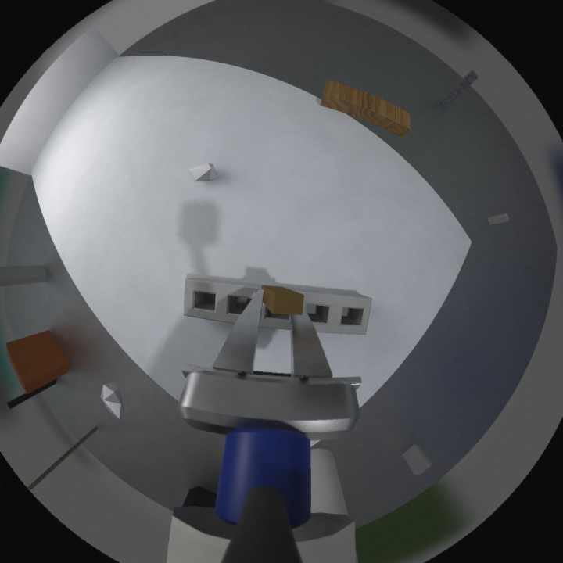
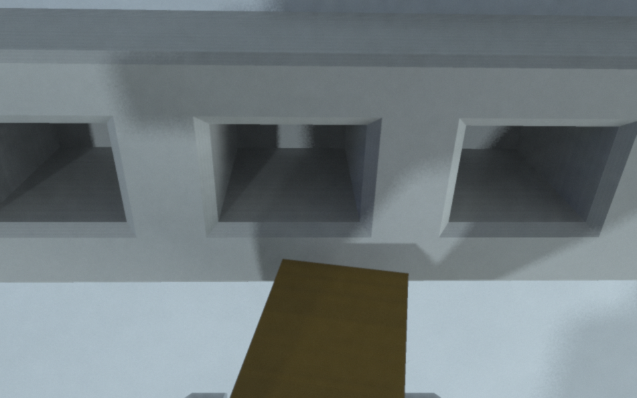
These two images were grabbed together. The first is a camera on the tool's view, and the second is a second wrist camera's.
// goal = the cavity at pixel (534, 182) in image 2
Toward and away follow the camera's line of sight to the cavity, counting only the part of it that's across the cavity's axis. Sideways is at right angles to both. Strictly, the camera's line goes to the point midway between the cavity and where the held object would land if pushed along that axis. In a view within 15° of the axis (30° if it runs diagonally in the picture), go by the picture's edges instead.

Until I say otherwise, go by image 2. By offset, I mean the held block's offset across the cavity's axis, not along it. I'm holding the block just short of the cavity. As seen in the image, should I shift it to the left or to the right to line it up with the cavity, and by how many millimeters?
To the right, 37.7 mm
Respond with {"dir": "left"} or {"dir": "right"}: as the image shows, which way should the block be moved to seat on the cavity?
{"dir": "right"}
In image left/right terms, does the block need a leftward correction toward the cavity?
No
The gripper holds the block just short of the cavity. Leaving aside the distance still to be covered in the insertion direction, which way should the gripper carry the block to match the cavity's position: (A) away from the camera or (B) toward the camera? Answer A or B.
B
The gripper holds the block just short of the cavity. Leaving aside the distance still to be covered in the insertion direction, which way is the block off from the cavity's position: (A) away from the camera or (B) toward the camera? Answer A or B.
A
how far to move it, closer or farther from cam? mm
closer, 2.4 mm
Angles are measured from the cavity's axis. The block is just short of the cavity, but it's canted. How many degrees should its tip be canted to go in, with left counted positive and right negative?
+11.6°
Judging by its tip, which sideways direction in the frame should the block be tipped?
Left
